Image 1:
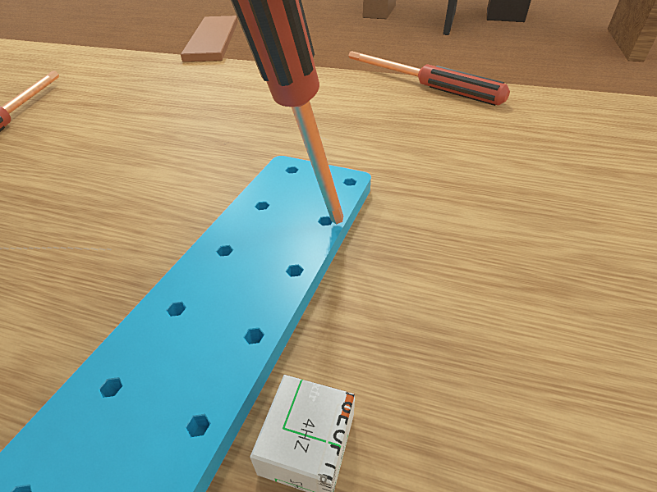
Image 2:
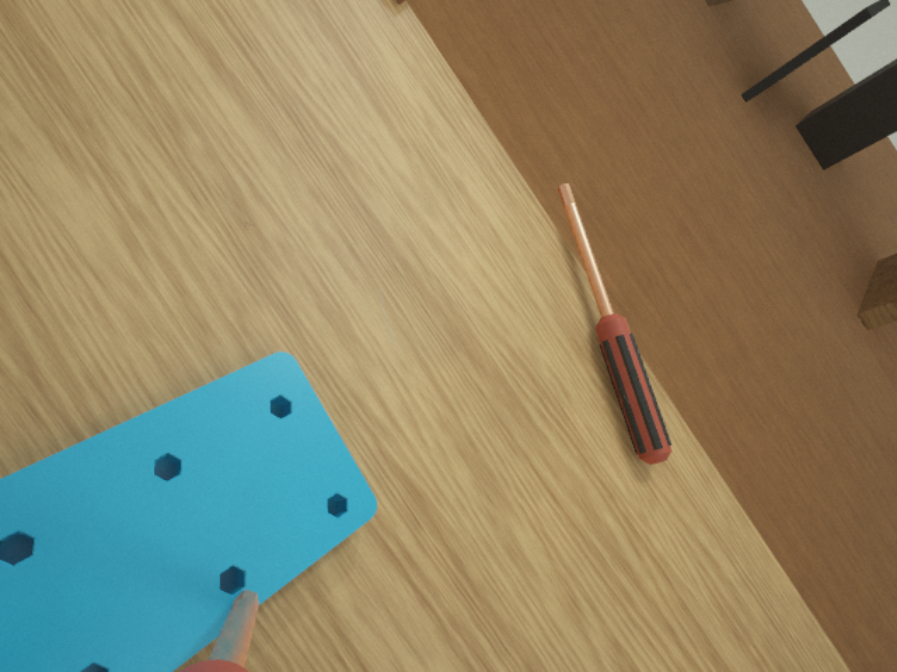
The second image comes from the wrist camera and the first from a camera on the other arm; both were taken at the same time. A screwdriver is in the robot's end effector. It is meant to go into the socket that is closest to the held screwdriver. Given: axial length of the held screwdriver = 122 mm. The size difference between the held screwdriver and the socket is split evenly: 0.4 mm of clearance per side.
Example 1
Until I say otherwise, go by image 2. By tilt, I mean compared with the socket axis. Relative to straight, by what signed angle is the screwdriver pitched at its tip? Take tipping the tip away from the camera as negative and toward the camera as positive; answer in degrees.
-18°

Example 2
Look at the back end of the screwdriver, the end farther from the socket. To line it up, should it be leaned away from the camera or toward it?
Away

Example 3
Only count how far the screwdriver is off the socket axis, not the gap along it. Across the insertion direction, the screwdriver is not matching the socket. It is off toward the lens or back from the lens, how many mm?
Back from the lens, 3.0 mm.

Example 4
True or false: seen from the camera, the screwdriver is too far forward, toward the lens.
False

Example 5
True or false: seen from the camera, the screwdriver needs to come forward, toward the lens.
True

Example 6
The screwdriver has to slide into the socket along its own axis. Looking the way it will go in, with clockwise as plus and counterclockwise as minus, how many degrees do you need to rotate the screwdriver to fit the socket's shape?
+10°

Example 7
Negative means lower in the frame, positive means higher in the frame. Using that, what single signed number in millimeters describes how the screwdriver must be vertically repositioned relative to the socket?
+4.3 mm

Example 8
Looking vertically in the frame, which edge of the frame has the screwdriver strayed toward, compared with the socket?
The bottom edge

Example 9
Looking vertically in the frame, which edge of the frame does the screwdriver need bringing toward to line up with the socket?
The top edge

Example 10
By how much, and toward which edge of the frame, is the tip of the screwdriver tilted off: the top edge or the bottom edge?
10° toward the top edge

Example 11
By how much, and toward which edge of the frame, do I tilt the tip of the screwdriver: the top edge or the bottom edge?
10° toward the bottom edge

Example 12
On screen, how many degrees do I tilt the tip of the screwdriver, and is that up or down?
10°, down
